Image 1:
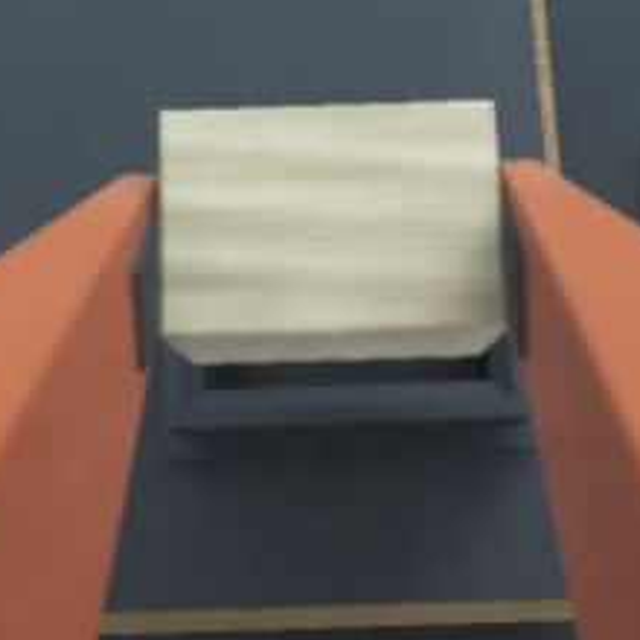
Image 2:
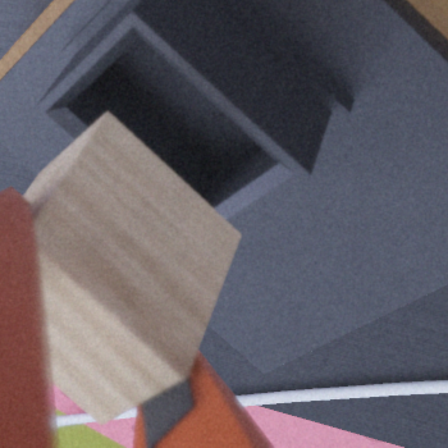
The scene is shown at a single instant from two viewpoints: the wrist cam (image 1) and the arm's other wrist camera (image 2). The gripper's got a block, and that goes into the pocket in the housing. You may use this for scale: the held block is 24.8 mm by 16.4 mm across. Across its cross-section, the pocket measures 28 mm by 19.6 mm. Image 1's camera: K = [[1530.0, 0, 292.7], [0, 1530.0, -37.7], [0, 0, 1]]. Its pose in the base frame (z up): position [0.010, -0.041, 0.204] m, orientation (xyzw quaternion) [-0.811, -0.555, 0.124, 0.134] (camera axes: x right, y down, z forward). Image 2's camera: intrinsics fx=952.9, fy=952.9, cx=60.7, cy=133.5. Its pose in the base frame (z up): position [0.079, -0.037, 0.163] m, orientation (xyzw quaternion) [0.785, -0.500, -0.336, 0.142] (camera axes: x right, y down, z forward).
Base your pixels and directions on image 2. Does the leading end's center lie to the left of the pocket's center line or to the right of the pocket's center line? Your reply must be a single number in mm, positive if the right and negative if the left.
0.7
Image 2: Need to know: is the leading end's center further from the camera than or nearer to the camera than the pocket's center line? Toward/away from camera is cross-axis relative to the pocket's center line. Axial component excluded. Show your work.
Leading end at (138, 201), pocket at (164, 141)
Gap along the axis ≈ 15.2 mm
Pushed straight in, it lands at (171, 140)
Its miss has a component of 4.2 px nearer to the camera
Scale that way ≈ 5.07 px/mm
Offset = 4.2 / 5.07 = 0.8 mm
Final answer: nearer
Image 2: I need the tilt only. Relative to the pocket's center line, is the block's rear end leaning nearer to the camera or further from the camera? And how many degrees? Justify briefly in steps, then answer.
If it were straight, the block would be seen about 44° from end-on
It's seen about 41° from end-on
Its rear end leans 44 - 41 = 3° nearer to the camera, so its leading end points further from the camera
Final answer: nearer, 3 deg
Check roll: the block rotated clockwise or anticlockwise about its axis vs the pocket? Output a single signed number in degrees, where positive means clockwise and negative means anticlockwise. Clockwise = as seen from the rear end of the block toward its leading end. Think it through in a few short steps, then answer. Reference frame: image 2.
Across its leading end, its midline runs from (73, 142) to (202, 260)
Matched to the pocket, that would run from (72, 142) to (202, 259)
So it's rolled about 0°
Final answer: 0
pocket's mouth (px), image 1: (341, 281)
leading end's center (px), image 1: (333, 265)
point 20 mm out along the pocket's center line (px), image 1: (336, 243)
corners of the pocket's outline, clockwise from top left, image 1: (199, 189), (476, 177), (491, 378), (201, 388)
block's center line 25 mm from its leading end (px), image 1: (330, 221)
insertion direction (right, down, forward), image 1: [0.05, 0.36, 0.93]
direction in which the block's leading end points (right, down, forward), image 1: [0.03, 0.32, 0.95]
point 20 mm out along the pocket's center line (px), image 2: (119, 224)
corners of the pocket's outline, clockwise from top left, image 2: (60, 114), (135, 43), (276, 171), (190, 229)
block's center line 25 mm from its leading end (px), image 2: (72, 323)
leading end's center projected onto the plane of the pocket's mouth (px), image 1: (337, 291)
